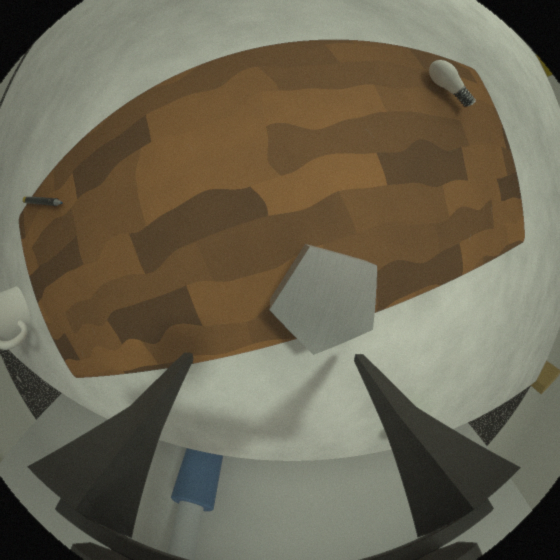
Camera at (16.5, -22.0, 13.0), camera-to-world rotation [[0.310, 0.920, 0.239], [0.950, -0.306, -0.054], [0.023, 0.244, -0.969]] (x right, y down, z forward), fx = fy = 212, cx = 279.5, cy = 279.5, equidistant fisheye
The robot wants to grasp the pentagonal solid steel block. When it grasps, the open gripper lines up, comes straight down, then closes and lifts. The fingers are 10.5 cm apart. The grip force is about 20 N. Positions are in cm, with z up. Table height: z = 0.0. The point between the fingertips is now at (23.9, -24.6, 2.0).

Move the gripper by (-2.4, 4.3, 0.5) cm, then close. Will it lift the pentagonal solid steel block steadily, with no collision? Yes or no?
No

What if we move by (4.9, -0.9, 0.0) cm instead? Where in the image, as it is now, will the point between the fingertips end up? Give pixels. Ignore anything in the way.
(283, 411)
